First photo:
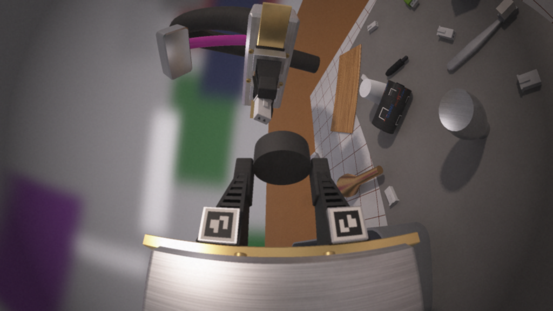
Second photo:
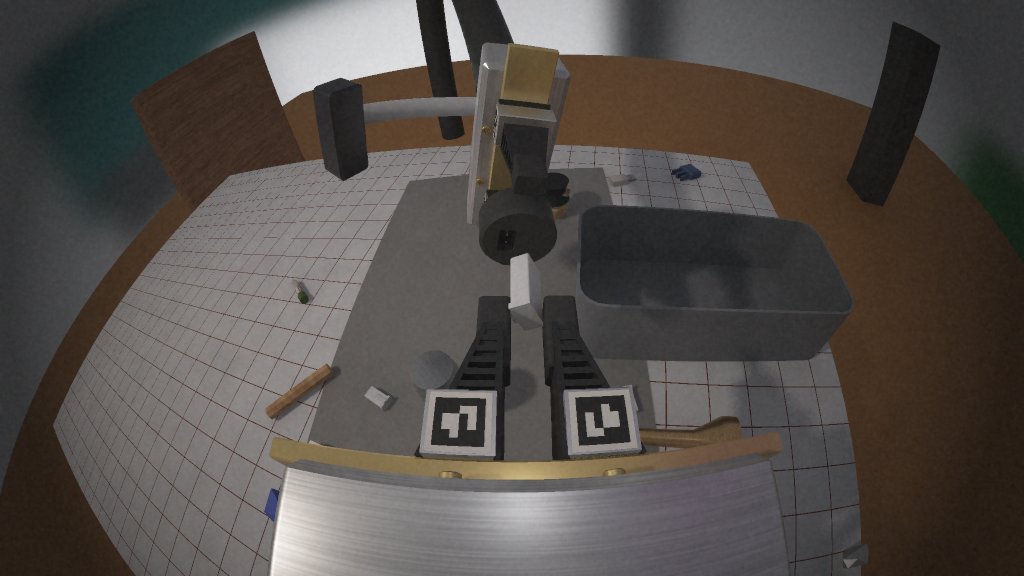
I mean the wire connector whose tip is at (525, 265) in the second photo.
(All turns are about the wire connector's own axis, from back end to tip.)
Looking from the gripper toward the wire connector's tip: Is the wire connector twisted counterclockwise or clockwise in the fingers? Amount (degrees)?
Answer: Counterclockwise, 24°

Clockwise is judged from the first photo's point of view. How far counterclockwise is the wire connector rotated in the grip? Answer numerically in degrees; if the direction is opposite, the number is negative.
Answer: -24

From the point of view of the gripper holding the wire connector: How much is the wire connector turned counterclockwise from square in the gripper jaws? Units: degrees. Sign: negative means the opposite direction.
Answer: +24
